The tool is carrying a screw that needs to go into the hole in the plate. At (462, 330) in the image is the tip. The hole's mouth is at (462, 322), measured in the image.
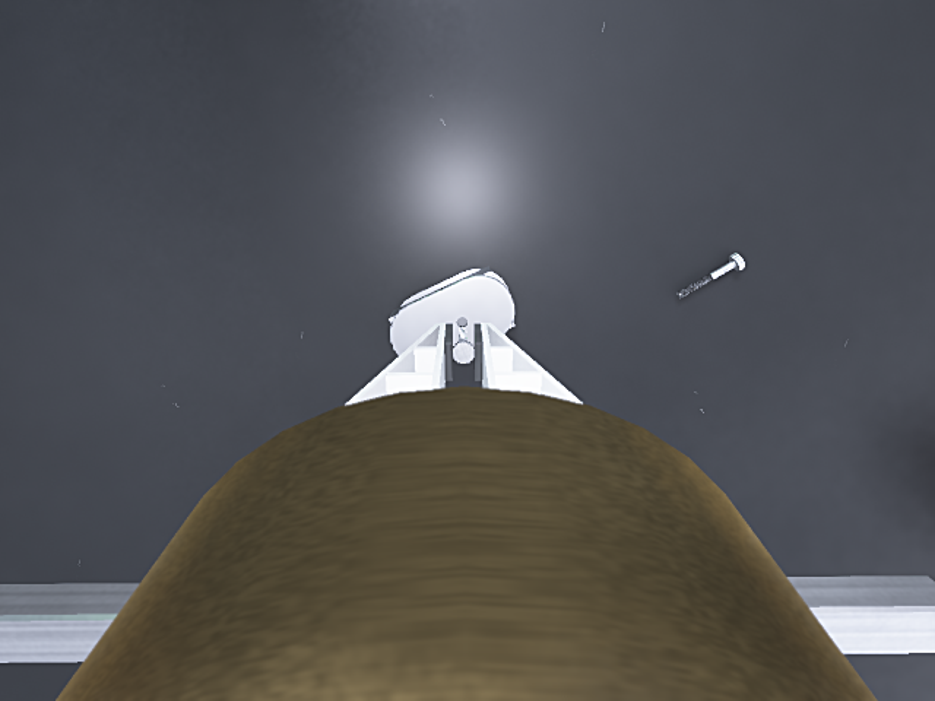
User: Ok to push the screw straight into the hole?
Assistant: Yes. It's lined up and straight, so guide it straight in.
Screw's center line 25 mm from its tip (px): (463, 351)
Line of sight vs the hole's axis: 14 deg
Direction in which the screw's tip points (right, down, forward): [-0.02, -0.30, 0.95]
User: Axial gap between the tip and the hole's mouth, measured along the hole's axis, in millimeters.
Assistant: Hard to tell from nearly end-on: probably 0 to 20 mm. A side view would settle it.
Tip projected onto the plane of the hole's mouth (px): (462, 323)
